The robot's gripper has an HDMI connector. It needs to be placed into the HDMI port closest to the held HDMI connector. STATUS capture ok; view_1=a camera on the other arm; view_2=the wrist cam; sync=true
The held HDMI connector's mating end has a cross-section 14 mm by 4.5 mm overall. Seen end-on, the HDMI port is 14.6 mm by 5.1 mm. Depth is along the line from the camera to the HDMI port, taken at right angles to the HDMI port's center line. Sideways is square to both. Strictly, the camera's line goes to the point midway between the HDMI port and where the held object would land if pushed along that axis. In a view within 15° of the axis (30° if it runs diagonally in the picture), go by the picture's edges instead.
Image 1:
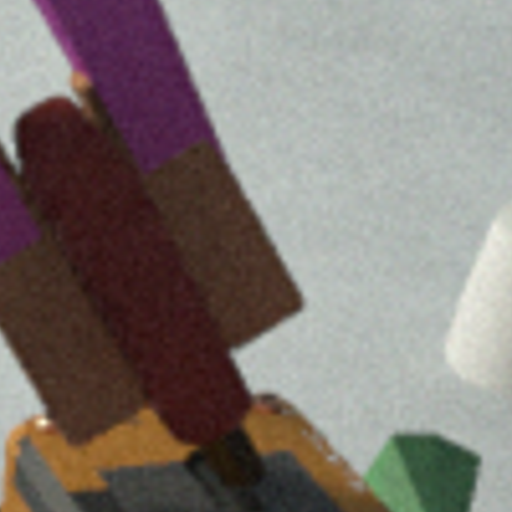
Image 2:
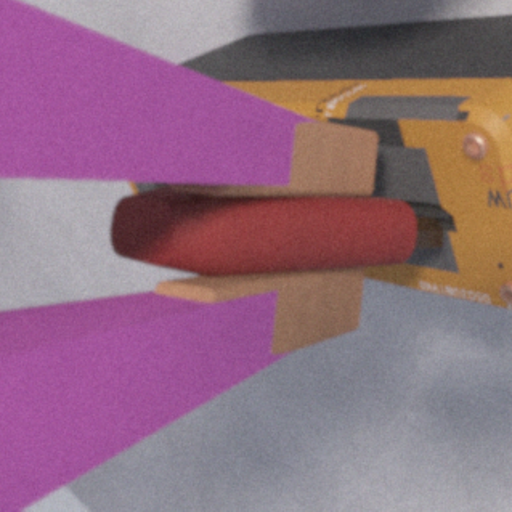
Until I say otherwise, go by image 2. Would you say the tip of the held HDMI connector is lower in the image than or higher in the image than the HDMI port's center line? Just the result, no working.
lower

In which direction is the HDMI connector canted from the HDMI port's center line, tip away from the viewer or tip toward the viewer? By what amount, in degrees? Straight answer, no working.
away, 18.5°

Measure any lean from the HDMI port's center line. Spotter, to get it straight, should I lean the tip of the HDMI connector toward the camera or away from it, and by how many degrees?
Toward the camera, 18.5°

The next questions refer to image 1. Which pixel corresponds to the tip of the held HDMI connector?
(227,456)

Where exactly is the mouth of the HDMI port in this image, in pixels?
(219,481)

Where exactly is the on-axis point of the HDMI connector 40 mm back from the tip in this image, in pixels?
(80,178)

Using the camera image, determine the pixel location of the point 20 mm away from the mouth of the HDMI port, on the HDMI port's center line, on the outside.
(238,317)

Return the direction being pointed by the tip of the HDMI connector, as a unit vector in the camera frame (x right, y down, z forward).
[0.41, 0.77, 0.49]

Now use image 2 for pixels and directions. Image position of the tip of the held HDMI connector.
(411,227)

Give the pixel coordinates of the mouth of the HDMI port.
(419,214)

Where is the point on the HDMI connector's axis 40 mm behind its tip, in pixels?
(192,229)

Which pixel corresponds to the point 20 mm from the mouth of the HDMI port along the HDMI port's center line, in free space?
(338,283)

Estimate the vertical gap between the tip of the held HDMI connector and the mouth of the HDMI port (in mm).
2.9 mm

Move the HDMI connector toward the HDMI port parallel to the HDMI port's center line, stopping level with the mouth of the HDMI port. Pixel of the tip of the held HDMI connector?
(422,218)

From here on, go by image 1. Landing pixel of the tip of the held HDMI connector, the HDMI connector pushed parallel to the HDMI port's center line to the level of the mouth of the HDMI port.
(225,479)

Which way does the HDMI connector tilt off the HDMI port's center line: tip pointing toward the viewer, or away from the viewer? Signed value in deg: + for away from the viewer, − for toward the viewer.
14.8

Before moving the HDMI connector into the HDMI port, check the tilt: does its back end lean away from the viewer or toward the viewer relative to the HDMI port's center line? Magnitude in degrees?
toward, 14.8°
